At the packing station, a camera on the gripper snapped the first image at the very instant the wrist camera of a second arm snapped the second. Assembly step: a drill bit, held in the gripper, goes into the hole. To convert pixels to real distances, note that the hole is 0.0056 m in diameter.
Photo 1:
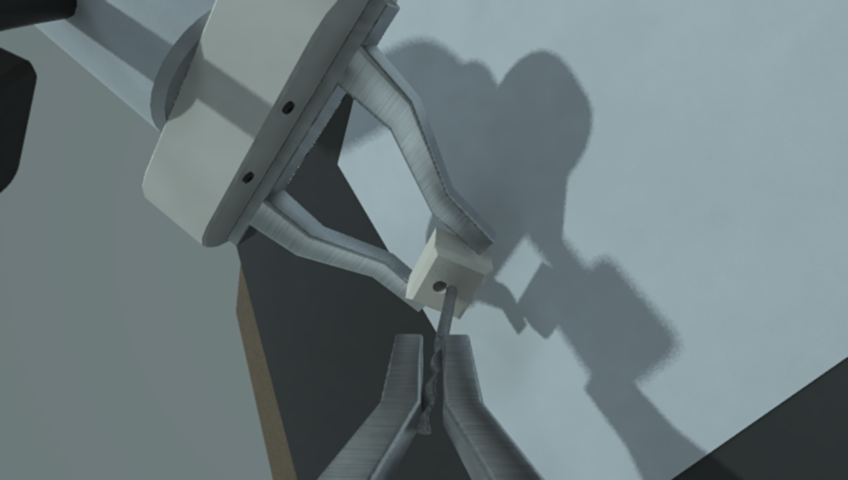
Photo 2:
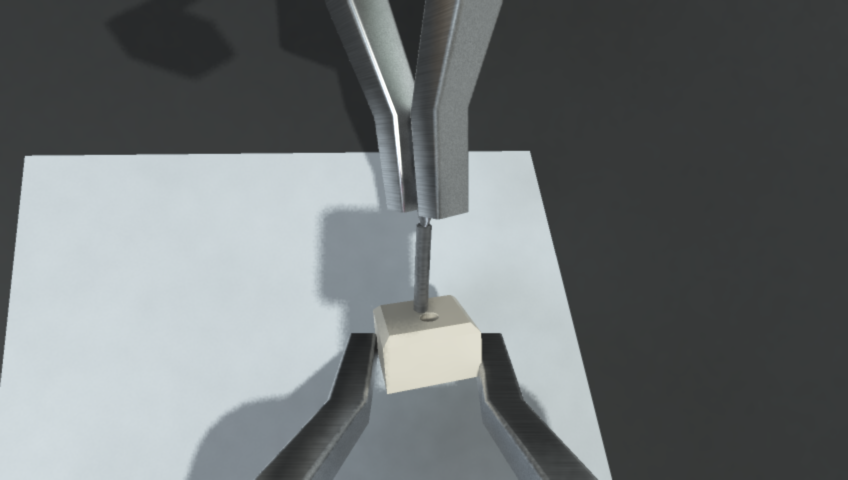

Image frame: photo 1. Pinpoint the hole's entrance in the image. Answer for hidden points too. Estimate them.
(440, 287)
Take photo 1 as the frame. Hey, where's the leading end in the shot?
(452, 289)
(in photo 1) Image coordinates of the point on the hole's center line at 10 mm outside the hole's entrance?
(439, 303)
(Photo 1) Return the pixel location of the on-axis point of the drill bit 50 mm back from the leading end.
(430, 392)
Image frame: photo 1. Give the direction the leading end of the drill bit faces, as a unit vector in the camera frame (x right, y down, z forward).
[0.18, -0.51, 0.84]
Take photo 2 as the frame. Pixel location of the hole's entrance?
(429, 316)
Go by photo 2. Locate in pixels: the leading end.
(420, 310)
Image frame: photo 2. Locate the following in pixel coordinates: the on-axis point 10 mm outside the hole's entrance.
(427, 286)
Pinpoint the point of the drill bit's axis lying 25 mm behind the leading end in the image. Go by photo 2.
(423, 234)
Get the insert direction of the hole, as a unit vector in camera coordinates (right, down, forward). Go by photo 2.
[0.05, 0.96, 0.29]
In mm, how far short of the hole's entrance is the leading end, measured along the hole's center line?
0.4 mm
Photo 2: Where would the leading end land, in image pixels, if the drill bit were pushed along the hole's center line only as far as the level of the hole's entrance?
(420, 311)
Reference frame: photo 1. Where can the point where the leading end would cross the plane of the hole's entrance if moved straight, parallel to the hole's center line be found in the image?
(452, 288)
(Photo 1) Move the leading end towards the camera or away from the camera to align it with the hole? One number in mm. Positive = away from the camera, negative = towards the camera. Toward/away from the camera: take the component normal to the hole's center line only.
-0.5
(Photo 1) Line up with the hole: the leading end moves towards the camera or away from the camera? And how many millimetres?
towards, 0.5 mm
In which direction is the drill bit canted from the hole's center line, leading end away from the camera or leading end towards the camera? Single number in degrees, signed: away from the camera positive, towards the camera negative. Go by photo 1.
-1
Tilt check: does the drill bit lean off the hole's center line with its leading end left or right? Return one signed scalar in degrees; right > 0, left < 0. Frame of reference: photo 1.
8
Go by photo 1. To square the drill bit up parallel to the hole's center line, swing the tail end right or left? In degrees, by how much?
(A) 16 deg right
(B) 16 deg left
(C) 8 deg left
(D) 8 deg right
D
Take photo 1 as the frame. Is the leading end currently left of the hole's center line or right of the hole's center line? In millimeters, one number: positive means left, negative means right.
-4.8
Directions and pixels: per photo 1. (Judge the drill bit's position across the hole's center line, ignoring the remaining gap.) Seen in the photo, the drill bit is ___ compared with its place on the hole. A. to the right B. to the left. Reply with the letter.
A
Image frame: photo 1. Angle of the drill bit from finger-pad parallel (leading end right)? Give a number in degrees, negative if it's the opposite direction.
10
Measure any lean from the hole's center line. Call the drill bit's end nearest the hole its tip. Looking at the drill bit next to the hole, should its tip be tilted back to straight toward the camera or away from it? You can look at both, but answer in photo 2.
Its tip should be tilted back toward the camera.
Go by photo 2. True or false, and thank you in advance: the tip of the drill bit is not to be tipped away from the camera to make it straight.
True
